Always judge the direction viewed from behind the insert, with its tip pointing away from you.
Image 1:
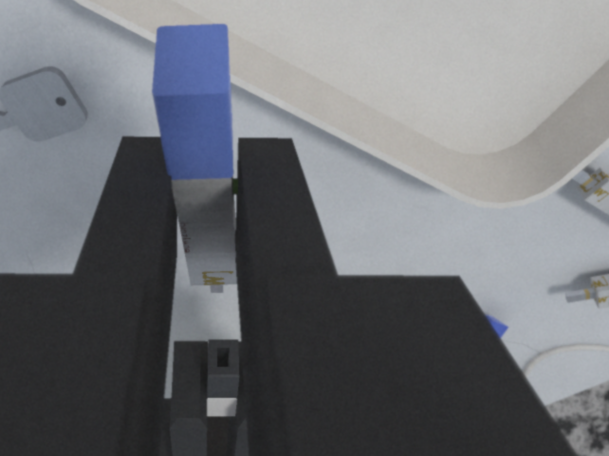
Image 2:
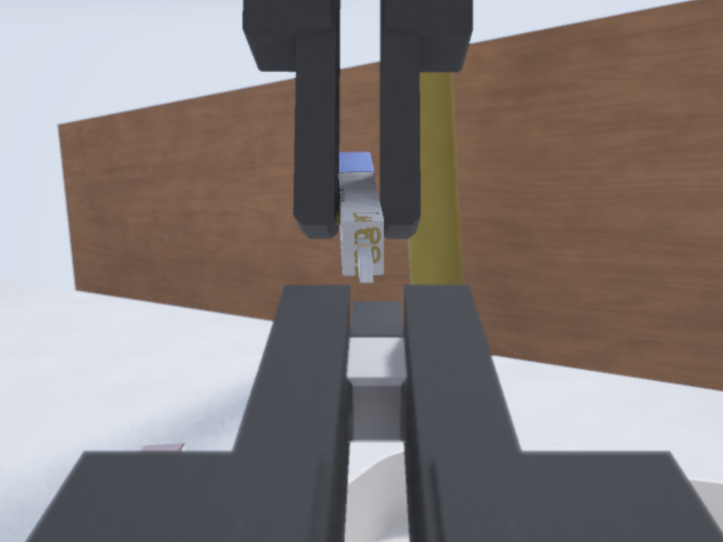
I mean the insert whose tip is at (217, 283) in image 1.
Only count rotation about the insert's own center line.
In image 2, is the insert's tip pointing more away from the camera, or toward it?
toward
